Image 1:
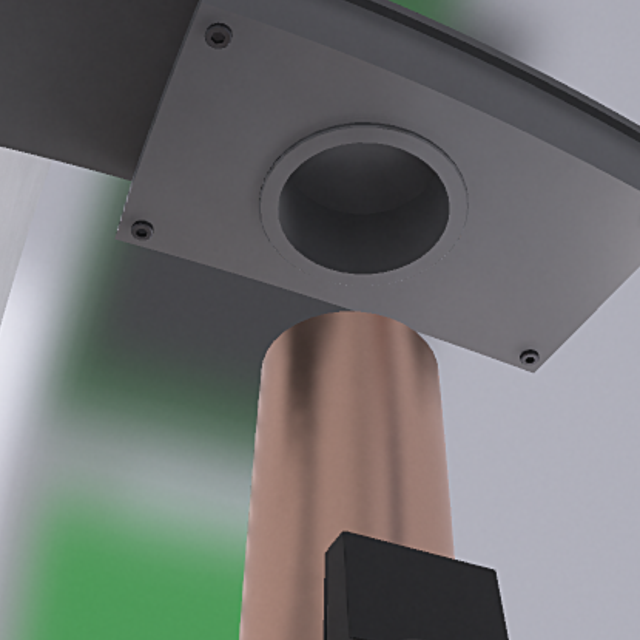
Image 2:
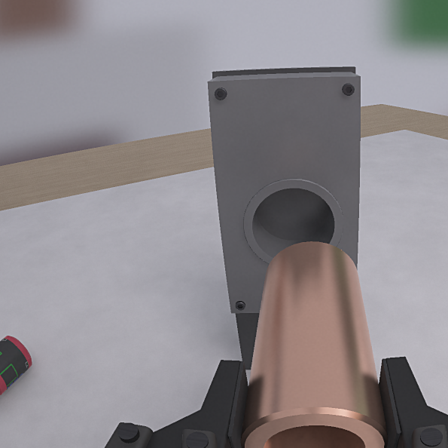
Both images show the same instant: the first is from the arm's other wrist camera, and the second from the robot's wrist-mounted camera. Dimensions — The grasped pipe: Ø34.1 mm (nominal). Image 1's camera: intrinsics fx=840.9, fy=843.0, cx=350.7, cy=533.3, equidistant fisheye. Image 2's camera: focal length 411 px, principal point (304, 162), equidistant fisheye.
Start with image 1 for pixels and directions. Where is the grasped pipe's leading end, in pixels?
(350, 377)
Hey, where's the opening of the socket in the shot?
(363, 212)
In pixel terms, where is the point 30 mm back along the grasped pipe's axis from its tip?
(349, 505)
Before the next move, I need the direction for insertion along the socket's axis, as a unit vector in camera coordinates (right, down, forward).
[0.00, -0.87, 0.49]
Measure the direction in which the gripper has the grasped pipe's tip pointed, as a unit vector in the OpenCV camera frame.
[0.00, -0.84, 0.55]
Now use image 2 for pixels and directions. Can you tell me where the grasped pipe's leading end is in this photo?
(311, 281)
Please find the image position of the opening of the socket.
(293, 226)
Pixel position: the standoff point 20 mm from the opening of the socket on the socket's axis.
(294, 247)
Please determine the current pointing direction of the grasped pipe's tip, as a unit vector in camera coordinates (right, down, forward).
[0.00, -0.32, 0.95]
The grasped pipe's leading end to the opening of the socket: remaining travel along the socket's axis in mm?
45 mm
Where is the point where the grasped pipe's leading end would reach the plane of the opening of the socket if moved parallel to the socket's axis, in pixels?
(305, 228)
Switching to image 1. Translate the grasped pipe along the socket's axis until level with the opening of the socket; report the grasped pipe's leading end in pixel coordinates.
(349, 227)
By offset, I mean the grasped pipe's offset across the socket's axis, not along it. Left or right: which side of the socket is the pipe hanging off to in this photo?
left
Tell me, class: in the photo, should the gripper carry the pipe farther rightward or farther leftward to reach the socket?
It should carry it farther rightward.
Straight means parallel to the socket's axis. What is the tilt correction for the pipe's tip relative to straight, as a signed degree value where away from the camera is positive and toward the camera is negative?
-4°
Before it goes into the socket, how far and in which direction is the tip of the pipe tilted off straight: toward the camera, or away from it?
4° away from the camera
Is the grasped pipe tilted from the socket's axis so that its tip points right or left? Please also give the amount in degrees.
0°
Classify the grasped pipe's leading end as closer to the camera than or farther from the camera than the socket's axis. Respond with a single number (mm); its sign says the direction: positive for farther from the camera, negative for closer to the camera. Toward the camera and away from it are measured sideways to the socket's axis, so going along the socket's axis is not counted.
+4
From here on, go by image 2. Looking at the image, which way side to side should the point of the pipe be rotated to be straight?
Left
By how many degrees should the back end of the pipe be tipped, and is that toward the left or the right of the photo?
3°, toward the right.
